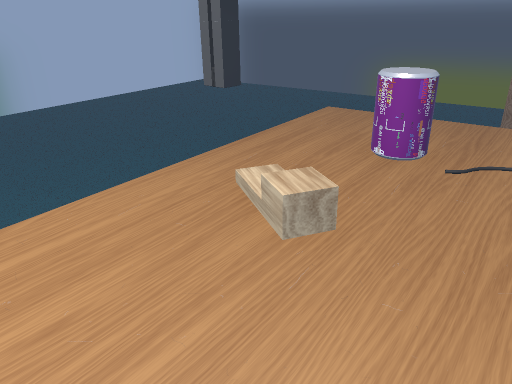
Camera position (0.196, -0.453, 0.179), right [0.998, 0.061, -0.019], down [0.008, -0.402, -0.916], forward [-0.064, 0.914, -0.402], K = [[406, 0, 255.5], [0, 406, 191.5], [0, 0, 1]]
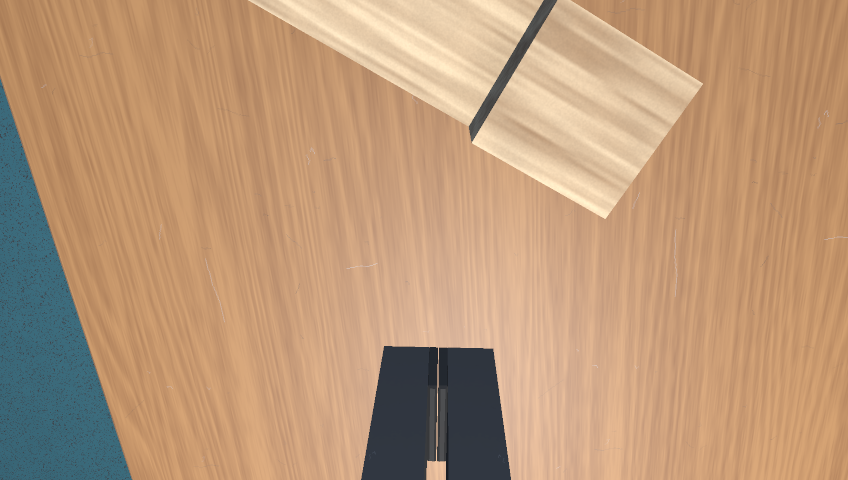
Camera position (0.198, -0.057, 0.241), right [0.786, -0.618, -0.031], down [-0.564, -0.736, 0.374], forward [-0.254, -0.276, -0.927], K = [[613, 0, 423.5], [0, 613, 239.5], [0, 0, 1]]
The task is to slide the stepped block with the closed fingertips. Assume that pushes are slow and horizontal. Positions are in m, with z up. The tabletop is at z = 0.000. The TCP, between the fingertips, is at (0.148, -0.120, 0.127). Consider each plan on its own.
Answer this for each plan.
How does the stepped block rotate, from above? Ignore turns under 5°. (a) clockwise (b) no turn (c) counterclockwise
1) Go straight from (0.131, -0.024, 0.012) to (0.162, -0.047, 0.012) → a
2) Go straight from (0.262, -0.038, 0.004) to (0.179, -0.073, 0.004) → c
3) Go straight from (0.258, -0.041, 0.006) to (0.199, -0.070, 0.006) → c
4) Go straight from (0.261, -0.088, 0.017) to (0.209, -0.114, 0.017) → a
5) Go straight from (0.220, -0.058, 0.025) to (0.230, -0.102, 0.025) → a
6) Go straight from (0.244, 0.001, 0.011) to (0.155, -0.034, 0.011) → c
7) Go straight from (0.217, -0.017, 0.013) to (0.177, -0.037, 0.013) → c
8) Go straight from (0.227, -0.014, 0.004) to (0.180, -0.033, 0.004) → c
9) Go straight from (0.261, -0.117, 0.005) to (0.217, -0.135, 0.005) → a
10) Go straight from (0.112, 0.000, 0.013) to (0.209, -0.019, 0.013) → a
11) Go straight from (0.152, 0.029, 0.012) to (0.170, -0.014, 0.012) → b
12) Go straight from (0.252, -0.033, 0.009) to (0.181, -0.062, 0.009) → c
